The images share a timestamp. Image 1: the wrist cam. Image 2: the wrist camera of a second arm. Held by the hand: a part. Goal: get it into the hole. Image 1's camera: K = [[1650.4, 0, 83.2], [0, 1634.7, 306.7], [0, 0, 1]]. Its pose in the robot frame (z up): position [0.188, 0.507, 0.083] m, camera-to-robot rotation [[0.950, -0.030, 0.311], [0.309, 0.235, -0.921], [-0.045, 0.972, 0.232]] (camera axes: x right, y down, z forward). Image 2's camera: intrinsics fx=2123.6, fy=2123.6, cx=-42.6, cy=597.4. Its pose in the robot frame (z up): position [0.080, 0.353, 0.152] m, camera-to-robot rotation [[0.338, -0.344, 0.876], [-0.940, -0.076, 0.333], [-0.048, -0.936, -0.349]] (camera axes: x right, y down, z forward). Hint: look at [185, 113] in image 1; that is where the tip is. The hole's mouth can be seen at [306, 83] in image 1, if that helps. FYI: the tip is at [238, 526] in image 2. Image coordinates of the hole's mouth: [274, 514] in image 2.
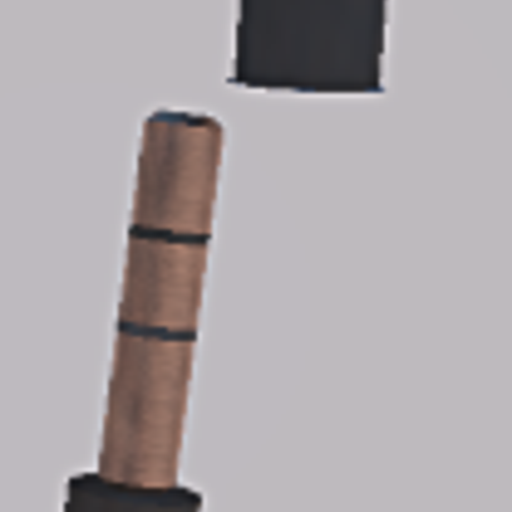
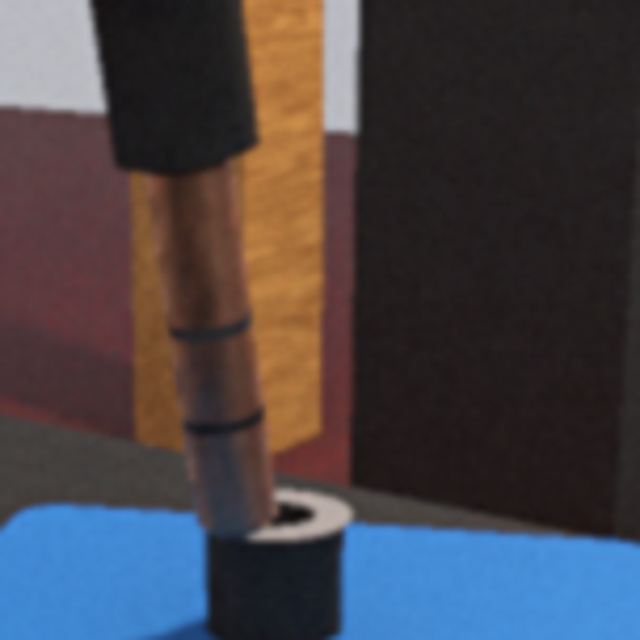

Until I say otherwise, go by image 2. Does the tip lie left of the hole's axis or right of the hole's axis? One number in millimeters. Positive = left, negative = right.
2.9
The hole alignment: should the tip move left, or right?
Right
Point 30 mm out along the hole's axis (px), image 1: [278, 441]
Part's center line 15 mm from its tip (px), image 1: [160, 303]
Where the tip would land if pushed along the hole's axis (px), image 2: [238, 554]
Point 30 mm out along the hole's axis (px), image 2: [275, 149]
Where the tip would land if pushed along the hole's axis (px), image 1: [187, 83]
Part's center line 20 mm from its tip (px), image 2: [204, 283]
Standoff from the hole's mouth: 2.4 mm
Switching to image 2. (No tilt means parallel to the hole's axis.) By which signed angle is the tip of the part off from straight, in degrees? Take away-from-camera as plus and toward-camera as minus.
+5.5°
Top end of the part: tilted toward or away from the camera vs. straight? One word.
toward
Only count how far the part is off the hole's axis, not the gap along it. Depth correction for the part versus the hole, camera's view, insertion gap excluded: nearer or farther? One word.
farther
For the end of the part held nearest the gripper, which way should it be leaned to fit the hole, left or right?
right
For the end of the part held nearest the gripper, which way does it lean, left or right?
left
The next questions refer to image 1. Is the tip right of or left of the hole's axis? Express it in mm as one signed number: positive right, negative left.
-9.2
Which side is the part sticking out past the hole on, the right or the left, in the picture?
left
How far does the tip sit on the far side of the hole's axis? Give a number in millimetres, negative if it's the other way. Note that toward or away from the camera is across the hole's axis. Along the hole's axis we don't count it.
-4.8
